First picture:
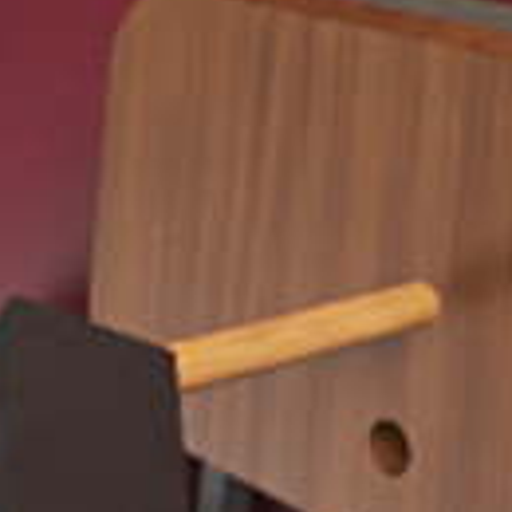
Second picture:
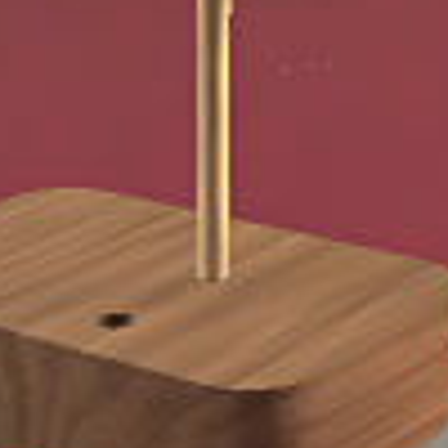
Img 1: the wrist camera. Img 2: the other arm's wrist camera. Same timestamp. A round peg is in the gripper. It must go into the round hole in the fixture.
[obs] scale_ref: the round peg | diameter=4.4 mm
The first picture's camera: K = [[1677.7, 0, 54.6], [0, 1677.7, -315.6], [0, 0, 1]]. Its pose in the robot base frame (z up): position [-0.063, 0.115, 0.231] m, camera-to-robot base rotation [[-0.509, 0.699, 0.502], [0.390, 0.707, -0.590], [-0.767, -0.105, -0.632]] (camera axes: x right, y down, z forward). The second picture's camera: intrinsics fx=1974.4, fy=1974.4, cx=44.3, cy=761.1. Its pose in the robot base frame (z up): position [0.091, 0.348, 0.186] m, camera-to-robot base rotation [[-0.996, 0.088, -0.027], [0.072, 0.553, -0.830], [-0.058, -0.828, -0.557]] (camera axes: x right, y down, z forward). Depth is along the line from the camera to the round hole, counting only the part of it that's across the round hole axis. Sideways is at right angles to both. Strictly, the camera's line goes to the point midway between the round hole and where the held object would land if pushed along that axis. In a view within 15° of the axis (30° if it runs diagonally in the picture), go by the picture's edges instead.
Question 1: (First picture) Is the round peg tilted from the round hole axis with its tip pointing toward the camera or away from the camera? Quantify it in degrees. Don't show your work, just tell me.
Away, 1°
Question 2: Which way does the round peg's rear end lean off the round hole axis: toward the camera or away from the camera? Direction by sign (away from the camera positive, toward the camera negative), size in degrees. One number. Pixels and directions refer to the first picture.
-1
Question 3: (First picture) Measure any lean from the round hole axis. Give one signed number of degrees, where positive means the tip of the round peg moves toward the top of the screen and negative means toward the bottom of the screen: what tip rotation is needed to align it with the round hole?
-2
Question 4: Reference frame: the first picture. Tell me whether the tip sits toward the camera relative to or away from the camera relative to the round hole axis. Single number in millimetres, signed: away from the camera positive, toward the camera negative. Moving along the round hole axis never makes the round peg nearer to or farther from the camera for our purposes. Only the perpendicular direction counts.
-12.0
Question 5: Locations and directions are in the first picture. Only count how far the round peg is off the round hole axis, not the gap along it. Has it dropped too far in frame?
No
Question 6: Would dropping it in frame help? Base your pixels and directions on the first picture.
Yes
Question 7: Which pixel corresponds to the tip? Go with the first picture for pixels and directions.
(423, 303)
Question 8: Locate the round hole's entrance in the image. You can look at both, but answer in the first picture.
(389, 447)
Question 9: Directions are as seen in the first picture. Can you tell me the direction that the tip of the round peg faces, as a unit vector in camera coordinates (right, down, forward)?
[0.75, 0.08, 0.66]
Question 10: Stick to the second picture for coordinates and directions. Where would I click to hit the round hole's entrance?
(114, 320)
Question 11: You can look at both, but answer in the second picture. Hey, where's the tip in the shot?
(212, 277)
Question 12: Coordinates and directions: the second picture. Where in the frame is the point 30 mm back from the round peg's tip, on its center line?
(213, 69)
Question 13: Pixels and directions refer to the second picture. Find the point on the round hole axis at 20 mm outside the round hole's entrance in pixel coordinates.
(109, 181)
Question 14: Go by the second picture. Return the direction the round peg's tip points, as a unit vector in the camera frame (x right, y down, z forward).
[0.05, 0.81, 0.59]
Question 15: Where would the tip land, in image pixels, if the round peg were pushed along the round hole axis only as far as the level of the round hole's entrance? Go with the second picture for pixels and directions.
(212, 290)
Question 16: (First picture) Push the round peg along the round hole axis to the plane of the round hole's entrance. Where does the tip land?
(435, 300)
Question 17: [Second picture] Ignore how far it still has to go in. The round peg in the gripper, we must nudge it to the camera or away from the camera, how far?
To the camera, 10.3 mm.
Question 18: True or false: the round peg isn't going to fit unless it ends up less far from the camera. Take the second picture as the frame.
True
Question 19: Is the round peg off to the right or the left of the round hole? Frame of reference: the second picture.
It's off to the right.
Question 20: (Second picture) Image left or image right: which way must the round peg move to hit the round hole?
Image left
